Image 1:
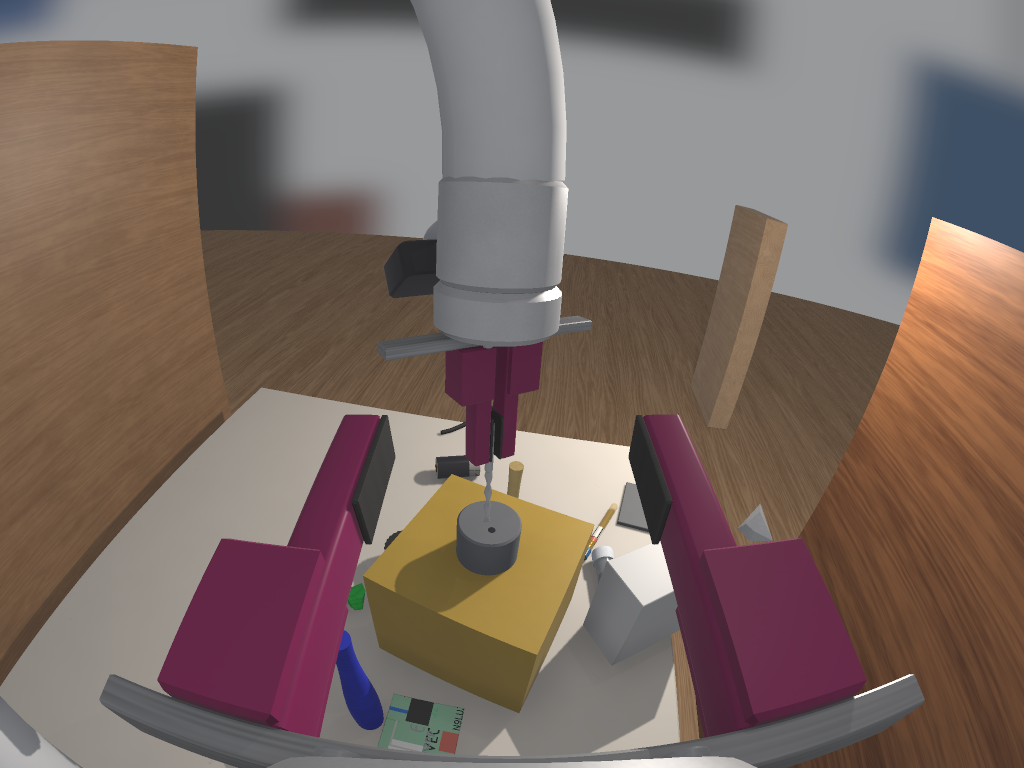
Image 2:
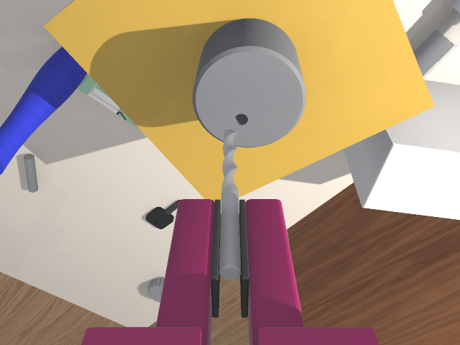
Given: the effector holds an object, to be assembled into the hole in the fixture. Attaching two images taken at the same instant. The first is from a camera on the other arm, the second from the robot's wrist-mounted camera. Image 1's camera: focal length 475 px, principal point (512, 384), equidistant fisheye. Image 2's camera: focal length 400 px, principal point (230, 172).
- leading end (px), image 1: (486, 521)
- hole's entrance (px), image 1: (491, 530)
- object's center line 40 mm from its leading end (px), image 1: (488, 470)
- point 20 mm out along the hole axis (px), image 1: (493, 509)
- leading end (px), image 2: (229, 132)
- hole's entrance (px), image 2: (241, 119)
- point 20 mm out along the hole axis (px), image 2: (240, 148)
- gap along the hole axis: 10.2 mm
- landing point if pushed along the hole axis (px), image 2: (230, 118)
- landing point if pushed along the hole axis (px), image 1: (485, 531)
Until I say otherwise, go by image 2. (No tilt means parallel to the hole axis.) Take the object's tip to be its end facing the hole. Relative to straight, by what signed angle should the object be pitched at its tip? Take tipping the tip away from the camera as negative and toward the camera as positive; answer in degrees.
+6.5°
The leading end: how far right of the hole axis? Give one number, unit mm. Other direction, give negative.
-4.2
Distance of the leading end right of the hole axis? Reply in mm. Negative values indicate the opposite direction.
-4.2
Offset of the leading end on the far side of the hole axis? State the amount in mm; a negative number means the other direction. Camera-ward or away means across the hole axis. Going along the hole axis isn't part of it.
-0.5
